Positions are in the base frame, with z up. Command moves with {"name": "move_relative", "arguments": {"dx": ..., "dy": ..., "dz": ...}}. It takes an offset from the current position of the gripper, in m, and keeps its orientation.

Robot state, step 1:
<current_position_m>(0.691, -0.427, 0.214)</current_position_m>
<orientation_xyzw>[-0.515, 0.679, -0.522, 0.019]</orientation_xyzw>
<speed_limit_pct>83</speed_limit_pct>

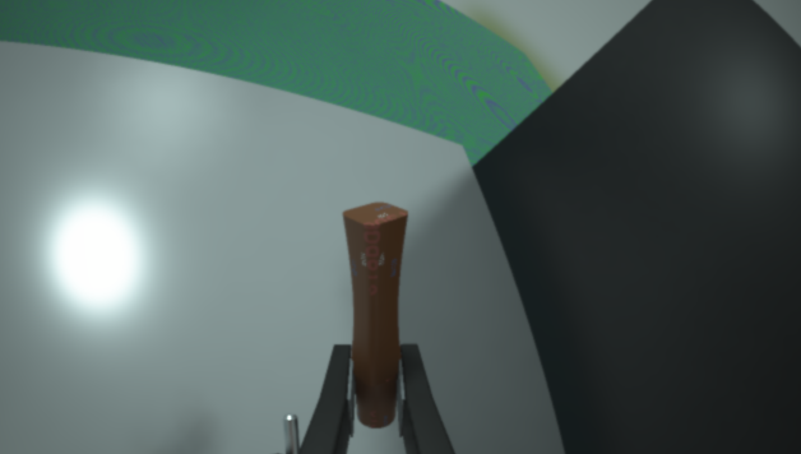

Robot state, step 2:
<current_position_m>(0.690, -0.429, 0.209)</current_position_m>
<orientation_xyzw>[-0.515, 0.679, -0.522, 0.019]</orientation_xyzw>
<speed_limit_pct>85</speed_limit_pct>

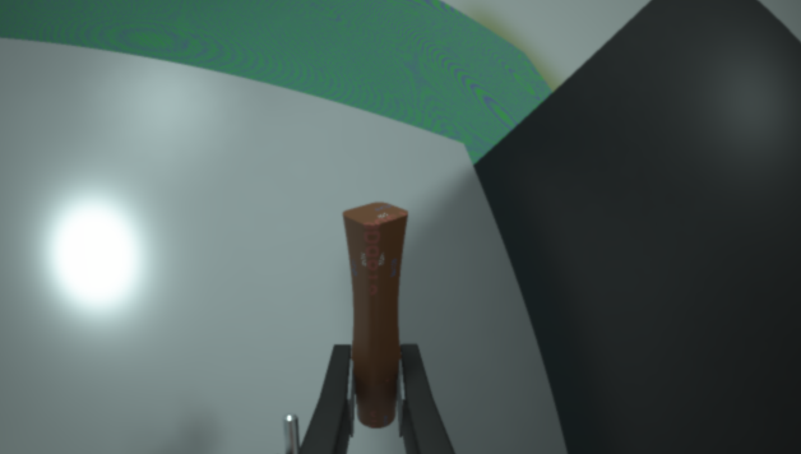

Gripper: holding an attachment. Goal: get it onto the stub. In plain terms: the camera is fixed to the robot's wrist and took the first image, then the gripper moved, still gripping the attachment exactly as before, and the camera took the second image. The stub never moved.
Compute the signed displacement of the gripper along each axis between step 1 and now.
(-0.001, -0.002, -0.005)

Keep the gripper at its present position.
{"name": "move_relative", "arguments": {"dx": 0.000, "dy": 0.000, "dz": 0.000}}

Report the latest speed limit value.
85%
